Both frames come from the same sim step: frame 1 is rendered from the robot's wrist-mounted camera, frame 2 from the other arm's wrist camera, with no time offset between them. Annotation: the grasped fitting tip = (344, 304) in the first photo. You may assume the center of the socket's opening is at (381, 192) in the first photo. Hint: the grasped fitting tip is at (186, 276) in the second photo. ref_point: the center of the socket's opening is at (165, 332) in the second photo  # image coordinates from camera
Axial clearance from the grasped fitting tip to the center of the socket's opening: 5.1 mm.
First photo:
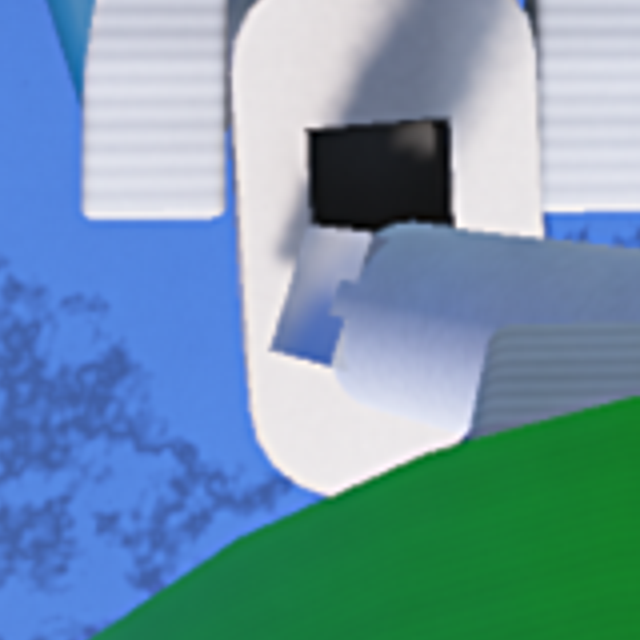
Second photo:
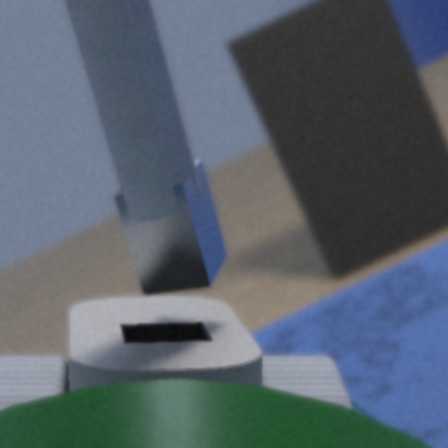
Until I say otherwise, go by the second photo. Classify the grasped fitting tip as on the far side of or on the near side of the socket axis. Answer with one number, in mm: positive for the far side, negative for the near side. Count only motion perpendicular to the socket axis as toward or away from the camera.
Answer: +6.1

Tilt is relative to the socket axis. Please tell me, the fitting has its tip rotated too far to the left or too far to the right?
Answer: Too far to the right.

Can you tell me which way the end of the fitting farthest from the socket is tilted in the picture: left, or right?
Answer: Left

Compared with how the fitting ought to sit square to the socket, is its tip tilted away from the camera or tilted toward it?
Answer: Away from the camera

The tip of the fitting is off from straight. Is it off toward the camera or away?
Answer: away

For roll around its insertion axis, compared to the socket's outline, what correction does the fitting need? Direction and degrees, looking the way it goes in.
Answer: Counterclockwise 24°

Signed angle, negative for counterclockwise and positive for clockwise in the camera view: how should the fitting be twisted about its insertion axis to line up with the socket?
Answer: -24°
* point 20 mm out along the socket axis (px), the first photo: (411, 275)
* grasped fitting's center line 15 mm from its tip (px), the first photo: (427, 321)
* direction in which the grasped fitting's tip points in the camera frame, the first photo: [-0.48, 0.07, 0.88]
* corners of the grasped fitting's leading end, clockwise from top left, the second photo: (164, 266), (226, 258), (210, 287), (145, 295)
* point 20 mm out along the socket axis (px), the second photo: (163, 152)
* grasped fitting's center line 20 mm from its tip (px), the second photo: (140, 114)
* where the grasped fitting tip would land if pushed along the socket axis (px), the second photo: (186, 320)
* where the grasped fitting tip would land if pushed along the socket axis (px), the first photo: (339, 282)

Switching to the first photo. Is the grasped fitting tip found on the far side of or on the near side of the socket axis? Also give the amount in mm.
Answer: 5.0 mm to the far side

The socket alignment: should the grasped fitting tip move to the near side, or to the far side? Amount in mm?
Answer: 5.0 mm to the near side

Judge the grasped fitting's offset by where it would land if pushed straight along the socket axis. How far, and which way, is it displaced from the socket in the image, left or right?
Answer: 4.4 mm left

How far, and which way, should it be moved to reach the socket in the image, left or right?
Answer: 4.4 mm right
